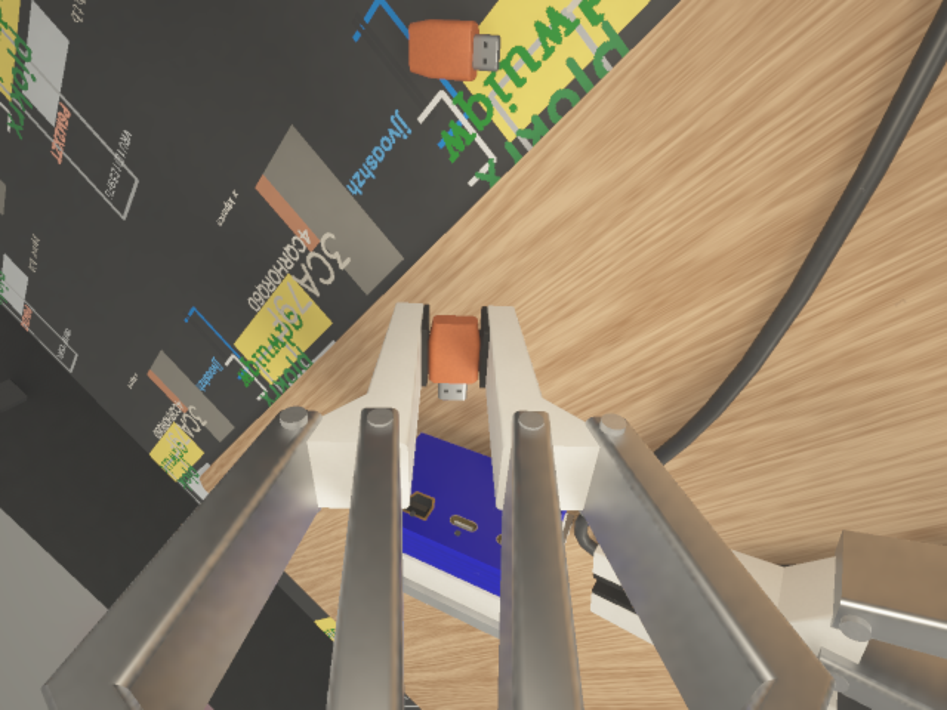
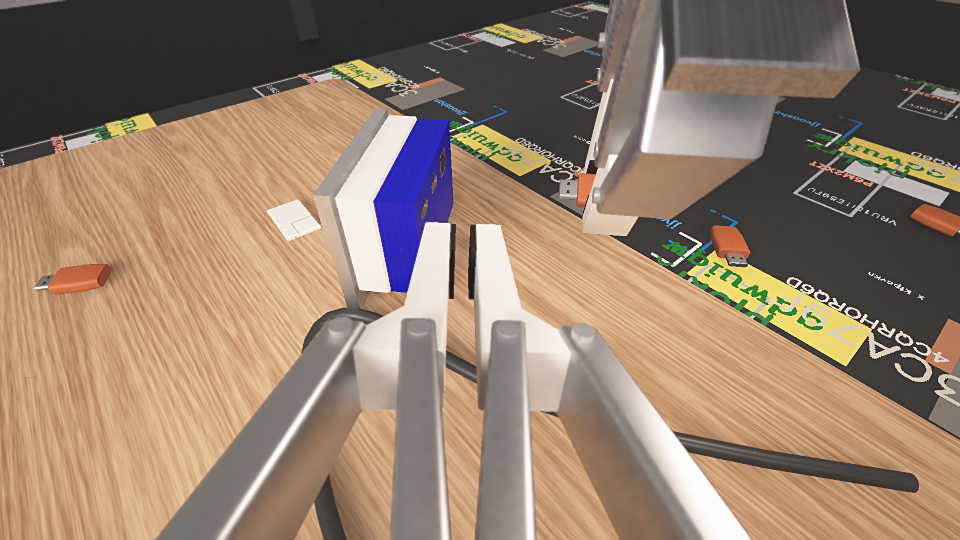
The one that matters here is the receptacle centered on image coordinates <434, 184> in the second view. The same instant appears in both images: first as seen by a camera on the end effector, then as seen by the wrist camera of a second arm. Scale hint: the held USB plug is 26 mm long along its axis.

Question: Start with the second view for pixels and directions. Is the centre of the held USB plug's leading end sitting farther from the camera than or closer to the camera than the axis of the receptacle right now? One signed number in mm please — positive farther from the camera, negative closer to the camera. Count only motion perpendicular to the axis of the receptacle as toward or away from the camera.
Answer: +7.4

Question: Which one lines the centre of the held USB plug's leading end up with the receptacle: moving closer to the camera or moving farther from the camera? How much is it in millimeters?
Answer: Closer, 7.4 mm
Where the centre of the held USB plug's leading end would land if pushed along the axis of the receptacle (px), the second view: (438, 180)
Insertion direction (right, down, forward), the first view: [-0.06, 0.84, 0.55]
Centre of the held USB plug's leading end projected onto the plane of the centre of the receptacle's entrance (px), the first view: (447, 509)
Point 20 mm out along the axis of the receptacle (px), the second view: (485, 188)
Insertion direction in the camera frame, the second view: [-0.99, -0.09, 0.10]
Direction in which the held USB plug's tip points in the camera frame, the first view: [-0.06, 0.84, 0.54]
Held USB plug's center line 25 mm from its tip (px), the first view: (455, 321)
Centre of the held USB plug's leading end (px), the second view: (559, 188)
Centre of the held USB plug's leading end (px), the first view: (452, 397)
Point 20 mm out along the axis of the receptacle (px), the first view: (466, 481)

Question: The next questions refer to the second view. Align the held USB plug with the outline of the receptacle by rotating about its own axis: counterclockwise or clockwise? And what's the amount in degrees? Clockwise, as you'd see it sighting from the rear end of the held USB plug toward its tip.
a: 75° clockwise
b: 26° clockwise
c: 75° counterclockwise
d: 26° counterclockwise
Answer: b

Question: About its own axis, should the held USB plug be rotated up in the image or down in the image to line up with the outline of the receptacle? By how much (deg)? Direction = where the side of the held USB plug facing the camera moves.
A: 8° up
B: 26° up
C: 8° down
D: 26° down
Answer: B
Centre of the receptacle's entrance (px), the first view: (463, 523)

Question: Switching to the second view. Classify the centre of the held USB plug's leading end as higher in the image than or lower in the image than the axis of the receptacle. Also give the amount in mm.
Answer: Higher, 1.8 mm

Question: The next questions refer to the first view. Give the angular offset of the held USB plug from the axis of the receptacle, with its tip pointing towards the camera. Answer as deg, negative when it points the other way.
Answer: 0

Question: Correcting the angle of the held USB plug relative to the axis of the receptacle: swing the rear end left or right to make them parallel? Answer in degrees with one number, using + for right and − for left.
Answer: 0

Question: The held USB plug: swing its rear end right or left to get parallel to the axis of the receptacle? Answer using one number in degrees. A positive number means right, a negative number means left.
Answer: 0
